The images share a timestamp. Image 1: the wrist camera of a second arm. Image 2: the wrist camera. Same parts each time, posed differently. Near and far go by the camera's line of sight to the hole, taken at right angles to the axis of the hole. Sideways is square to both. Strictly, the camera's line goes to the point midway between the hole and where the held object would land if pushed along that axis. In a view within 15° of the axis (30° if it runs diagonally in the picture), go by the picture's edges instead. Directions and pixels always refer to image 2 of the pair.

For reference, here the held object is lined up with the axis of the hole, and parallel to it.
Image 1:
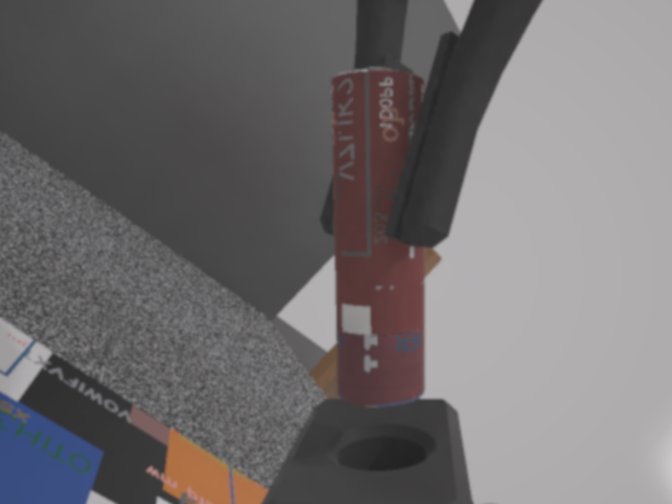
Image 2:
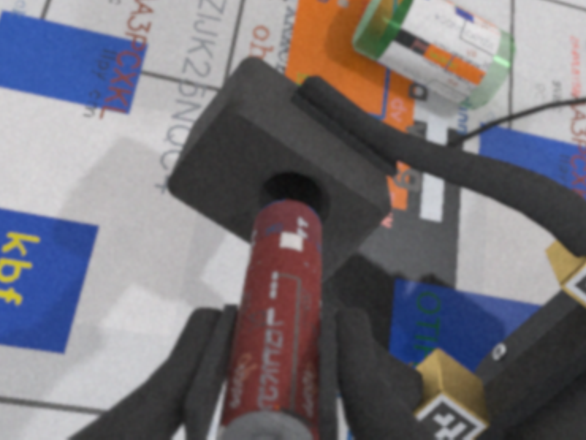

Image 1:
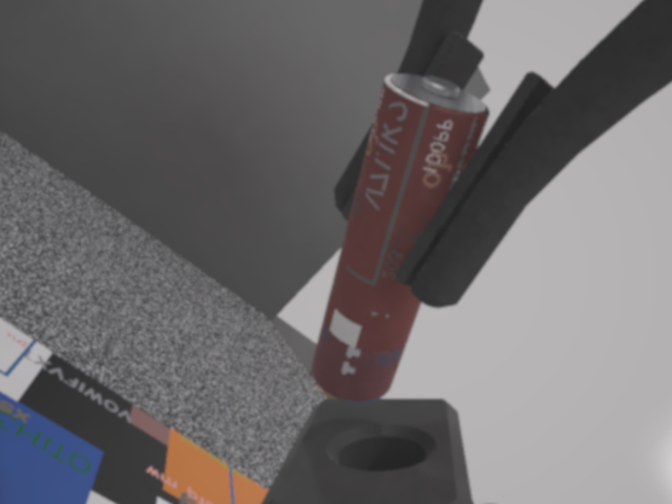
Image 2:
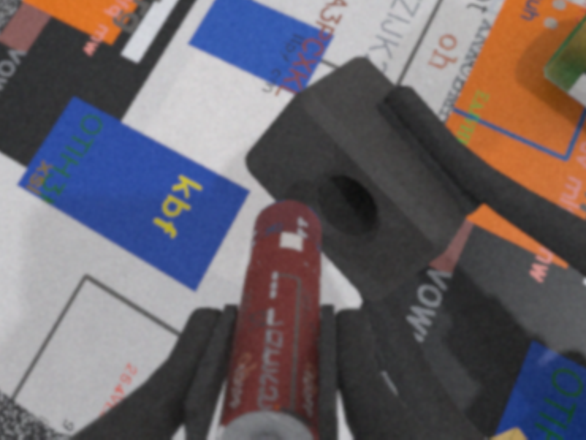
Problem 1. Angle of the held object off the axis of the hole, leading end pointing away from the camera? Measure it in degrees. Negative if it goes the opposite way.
18
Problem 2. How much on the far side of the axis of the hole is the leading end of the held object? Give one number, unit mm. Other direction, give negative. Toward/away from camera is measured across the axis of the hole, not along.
5.4
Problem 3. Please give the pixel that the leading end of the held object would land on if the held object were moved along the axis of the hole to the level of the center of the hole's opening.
(313, 204)
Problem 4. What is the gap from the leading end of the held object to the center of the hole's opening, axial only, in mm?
10.7 mm
